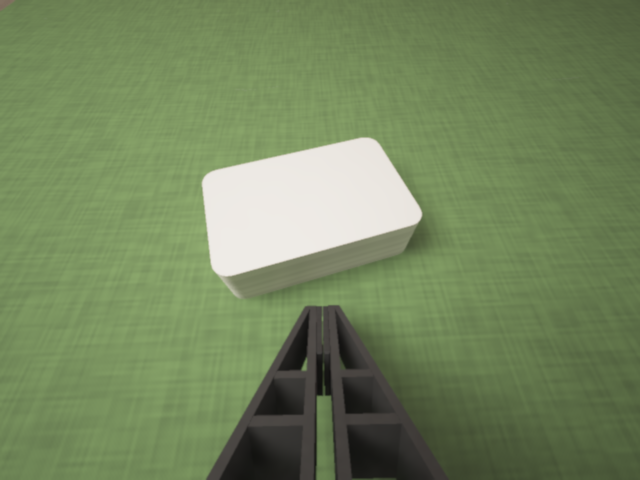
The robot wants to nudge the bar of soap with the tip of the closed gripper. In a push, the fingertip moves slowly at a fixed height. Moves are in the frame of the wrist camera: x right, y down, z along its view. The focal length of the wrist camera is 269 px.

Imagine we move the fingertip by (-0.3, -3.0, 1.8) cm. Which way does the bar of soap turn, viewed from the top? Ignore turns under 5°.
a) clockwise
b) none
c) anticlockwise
b

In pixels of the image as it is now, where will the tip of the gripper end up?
(316, 237)
